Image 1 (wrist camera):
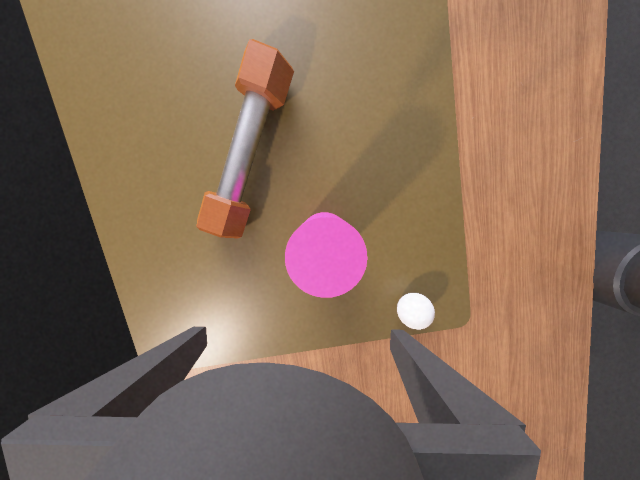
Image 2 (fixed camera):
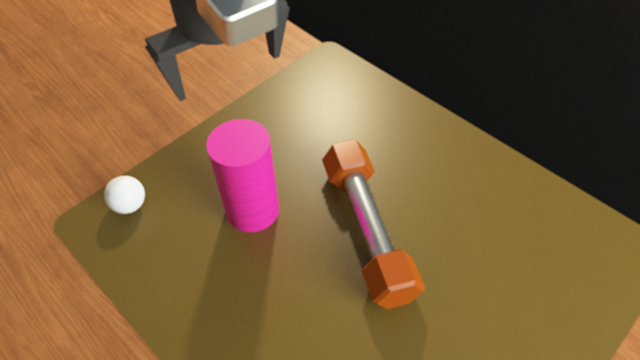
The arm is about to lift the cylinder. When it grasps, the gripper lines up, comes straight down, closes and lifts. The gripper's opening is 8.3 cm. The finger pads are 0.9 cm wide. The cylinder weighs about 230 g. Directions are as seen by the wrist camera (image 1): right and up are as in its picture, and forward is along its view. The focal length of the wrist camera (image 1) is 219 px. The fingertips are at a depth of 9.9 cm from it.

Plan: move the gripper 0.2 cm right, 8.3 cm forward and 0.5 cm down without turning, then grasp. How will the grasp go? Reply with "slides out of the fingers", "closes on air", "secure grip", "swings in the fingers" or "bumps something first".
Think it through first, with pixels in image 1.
Open fingertips: (260, 298) and (360, 299)
Their height above the table: 7.7 cm
Way in: clear.
Between the pads: nothing. They close 0.9 cm to the side of it.
Answer: closes on air
